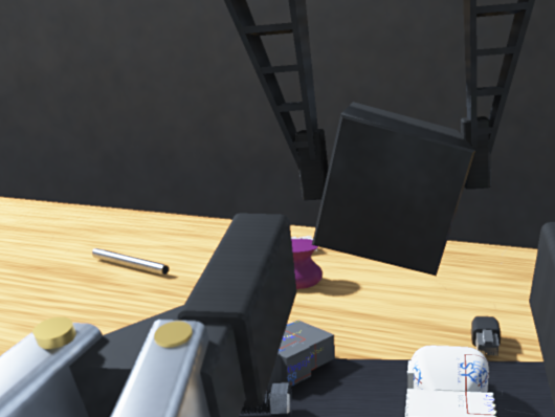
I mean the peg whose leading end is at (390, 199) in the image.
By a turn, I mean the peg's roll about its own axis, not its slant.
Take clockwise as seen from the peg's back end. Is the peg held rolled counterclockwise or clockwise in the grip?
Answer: Counterclockwise

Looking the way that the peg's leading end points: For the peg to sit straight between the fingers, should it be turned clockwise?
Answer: Yes

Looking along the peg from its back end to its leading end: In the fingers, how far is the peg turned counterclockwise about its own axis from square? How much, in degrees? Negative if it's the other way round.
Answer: +19

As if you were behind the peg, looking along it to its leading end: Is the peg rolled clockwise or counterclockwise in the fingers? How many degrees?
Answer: 19° counterclockwise
